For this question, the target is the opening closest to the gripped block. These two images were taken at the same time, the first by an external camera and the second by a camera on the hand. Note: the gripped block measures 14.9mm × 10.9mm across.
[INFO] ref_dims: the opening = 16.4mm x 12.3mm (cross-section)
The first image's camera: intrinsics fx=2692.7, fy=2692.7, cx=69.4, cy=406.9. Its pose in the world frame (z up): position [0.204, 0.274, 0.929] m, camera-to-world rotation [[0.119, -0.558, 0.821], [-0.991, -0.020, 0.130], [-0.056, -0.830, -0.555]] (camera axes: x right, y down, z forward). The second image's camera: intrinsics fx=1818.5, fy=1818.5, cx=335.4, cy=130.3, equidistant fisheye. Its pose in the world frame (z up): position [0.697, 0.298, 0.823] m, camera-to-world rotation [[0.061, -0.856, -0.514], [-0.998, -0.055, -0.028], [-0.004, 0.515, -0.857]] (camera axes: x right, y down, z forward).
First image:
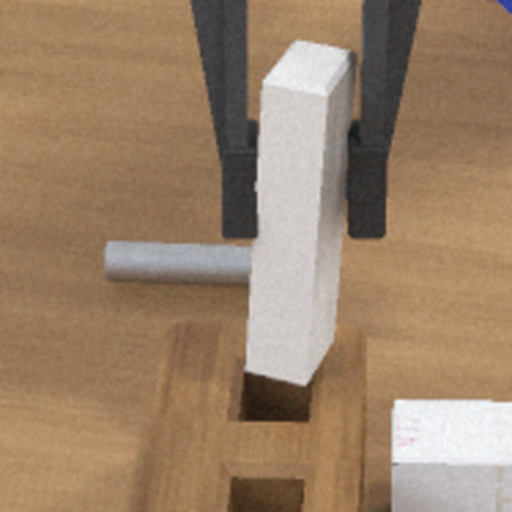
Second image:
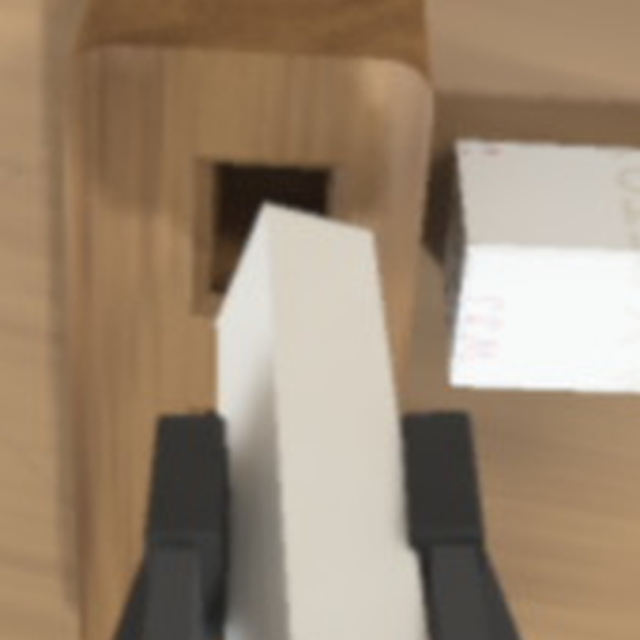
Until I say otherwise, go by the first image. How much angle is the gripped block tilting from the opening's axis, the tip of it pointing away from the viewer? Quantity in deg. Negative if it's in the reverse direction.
2.1
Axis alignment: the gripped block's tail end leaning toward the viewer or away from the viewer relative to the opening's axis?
Toward
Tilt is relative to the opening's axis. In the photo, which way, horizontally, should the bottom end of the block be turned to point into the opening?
Right
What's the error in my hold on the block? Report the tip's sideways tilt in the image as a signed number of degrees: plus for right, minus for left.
-3.9°
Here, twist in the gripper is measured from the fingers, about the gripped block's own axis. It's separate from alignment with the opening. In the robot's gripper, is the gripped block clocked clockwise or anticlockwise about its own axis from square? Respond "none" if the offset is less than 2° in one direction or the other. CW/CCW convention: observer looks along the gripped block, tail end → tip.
Clockwise
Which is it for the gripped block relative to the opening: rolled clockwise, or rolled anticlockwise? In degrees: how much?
Clockwise, 16.4°
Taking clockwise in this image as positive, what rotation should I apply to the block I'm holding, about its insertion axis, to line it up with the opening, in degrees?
-16.4°
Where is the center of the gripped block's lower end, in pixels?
(289,359)
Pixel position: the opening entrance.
(276,389)
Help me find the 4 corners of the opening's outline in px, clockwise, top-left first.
(243,363), (313,364), (309,416), (237,415)
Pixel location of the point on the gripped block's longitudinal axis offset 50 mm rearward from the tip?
(307,105)
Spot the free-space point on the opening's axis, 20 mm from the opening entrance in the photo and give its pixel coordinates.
(274,290)
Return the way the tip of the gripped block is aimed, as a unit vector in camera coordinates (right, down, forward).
[-0.01, 0.81, 0.59]
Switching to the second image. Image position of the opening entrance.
(270,242)
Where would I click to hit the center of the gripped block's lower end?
(292,271)
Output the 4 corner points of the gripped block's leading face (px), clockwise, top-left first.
(270,208), (358,231), (313,330), (228,310)
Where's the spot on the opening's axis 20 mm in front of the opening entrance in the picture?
(262,365)
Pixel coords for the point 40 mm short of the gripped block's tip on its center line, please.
(315,568)
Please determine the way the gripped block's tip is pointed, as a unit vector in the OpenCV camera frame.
[-0.06, -0.54, 0.84]
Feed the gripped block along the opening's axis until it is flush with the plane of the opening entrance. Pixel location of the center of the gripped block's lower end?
(294,238)
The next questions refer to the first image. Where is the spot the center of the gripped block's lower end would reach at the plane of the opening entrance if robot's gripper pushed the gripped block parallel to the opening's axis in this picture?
(290,387)
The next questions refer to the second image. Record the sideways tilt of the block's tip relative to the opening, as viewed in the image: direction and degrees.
Left, 4.0°
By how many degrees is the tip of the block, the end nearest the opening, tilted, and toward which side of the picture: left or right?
4.0° to the left
